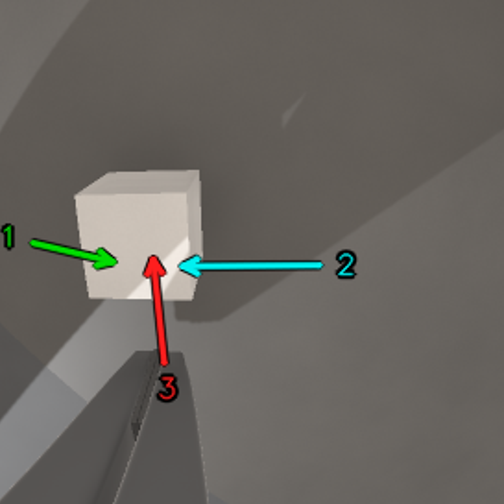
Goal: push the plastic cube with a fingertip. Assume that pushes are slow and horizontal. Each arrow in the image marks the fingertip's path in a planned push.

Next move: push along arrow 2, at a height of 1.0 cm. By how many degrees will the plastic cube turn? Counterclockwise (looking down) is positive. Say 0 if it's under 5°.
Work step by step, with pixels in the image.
The push goes from (319, 265) to (182, 266).
In the image, it goes mostly left.
The center of mass is at (145, 230). Projected to the push's height, it's at (148, 227).
The push's line passes below the center of mass.
Pushing left, below the center of mass, turns it clockwise.
Answer: -33
